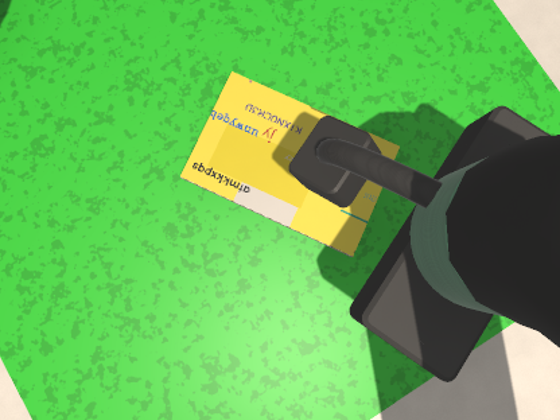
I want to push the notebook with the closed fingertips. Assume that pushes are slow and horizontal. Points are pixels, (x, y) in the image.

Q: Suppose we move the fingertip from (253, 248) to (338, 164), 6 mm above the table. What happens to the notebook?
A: It slides, and turns counterclockwise by about 35° (seen from above).
